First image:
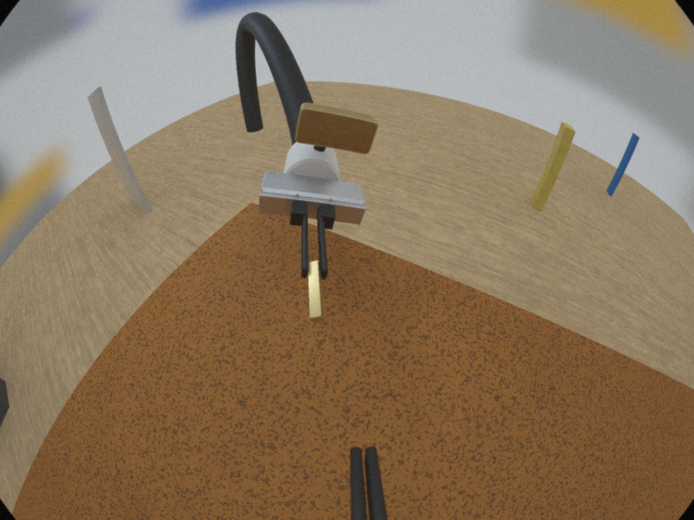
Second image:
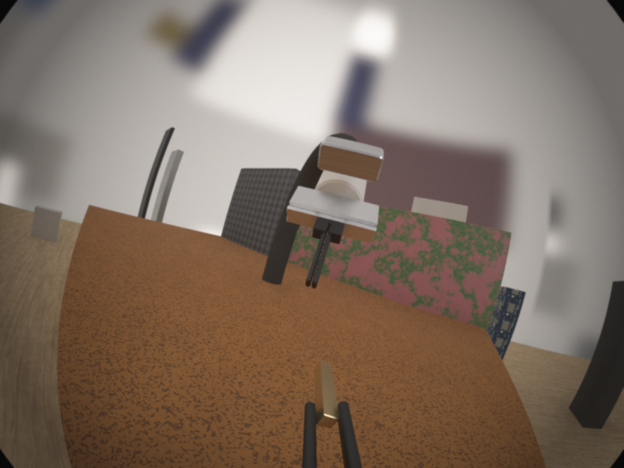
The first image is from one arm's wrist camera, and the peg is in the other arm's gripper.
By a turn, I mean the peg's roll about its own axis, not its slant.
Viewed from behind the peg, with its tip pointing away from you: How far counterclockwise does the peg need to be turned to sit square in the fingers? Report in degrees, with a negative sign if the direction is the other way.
28

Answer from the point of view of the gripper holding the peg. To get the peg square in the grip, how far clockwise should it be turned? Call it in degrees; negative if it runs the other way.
-28

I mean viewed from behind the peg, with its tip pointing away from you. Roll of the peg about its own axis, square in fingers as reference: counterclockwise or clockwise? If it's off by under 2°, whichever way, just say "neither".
Clockwise

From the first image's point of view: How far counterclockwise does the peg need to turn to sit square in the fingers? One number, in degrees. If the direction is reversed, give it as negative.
-28
